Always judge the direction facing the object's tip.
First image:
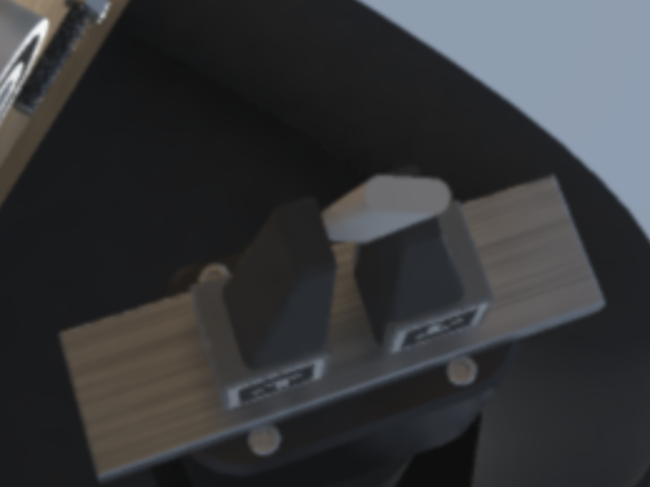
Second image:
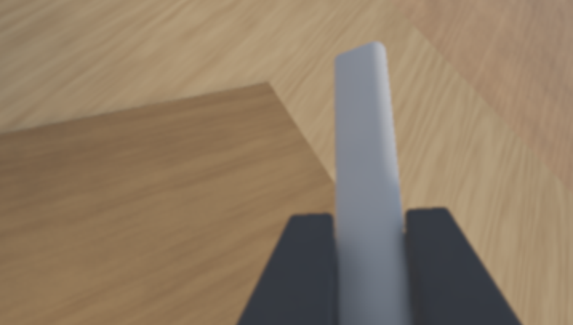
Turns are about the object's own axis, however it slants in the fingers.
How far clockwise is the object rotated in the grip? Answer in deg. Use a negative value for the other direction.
20.8
